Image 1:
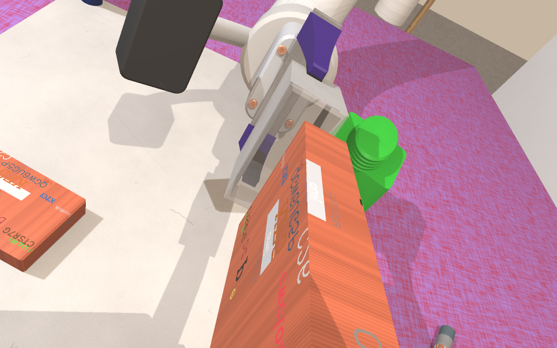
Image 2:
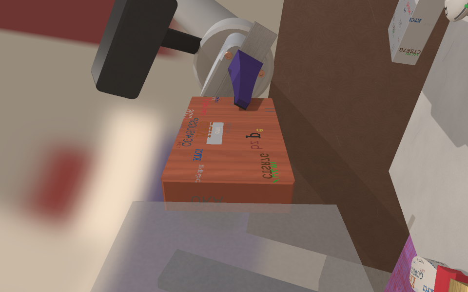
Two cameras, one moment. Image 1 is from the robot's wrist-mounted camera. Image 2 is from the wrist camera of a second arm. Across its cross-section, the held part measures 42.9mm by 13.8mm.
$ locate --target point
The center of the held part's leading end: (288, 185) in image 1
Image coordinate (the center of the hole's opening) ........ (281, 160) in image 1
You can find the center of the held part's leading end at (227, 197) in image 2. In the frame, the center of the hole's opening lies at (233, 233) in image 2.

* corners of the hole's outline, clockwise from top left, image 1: (292, 91), (341, 118), (272, 216), (229, 196)
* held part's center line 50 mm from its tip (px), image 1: (281, 326)
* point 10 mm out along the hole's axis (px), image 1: (280, 174)
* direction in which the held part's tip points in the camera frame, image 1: [0.05, -0.51, 0.86]
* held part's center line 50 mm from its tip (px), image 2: (230, 129)
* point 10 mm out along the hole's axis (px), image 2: (234, 208)
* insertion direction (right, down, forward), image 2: [-0.01, 0.50, -0.87]
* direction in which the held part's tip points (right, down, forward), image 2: [-0.01, 0.50, -0.87]
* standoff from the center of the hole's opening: 17.6 mm
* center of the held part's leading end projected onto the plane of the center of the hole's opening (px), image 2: (225, 239)
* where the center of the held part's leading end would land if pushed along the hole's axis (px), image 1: (290, 158)

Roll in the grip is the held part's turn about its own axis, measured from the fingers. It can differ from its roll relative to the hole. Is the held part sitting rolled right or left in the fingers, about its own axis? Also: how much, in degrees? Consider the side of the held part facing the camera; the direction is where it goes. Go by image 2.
left, 28°

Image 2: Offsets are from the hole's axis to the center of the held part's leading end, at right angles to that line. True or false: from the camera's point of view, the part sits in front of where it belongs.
False

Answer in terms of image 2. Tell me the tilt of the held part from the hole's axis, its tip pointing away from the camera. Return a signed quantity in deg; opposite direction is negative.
0

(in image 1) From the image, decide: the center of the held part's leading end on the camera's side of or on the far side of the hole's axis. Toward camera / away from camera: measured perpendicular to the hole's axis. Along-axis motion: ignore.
camera's side

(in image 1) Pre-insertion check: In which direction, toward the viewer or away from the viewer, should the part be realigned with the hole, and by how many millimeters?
Away from the viewer, 1.1 mm

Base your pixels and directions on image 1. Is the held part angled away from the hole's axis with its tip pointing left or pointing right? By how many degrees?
0°
